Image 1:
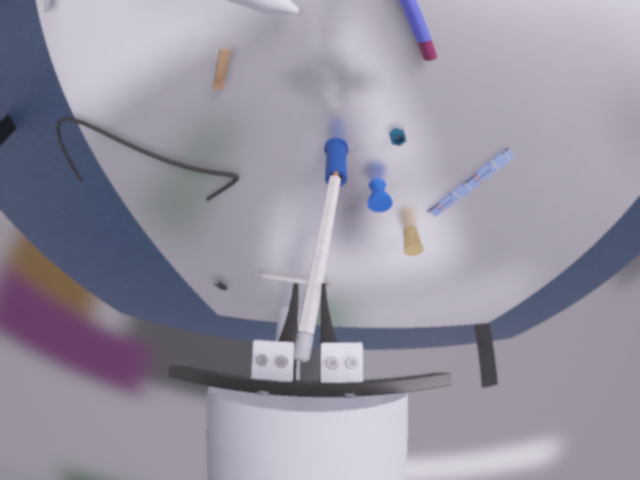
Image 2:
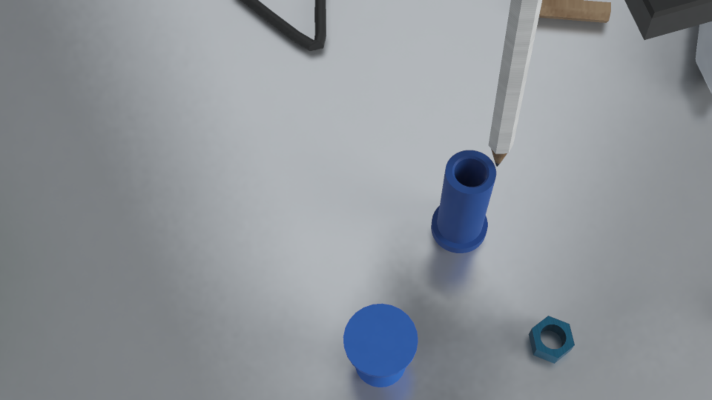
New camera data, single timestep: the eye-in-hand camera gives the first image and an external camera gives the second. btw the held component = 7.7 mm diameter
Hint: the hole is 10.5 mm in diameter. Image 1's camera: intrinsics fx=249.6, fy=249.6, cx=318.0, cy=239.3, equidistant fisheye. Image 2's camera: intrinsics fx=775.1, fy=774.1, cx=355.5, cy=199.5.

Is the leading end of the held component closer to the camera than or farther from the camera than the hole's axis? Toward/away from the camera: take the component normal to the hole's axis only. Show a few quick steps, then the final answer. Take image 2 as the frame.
Image 2: leading end at (497,165), hole at (470,171)
Image 1: leading end at (336,169), hole at (335,179)
Let g be the gap along the axis, d the offset away from image 2's camera, and s the offset to the right in image 2
s ≈ 7.6 mm
In image 2 it looks 3.6 mm out along the axis: 0.51 g + 0.86 d - 0.03 s = 3.6
In image 1 it looks -6.5 mm out along the axis: 0.65 g - 0.4 d - 0.65 s = -6.5
Solving: g = 0.2 mm, d = 4.3 mm
Answer: farther
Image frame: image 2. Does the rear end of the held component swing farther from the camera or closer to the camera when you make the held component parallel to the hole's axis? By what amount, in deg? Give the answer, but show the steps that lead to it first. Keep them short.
If it were straight, the held component would be seen about 31° from end-on
It's seen about 37° from end-on
Its rear end leans 37 - 31 = 6° farther from the camera, so its leading end points closer to the camera
Answer: closer, 6°
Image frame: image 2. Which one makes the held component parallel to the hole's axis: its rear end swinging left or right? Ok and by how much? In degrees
right, 3°
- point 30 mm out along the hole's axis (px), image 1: (335,209)
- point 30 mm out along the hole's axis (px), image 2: (481,119)
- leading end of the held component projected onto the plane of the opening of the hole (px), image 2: (497,165)
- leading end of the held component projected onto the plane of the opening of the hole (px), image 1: (336,169)
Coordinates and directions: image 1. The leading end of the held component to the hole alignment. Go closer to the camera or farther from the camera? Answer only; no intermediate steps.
farther
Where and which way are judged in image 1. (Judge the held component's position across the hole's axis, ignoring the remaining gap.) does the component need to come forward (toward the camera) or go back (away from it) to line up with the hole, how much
back, 8.7 mm
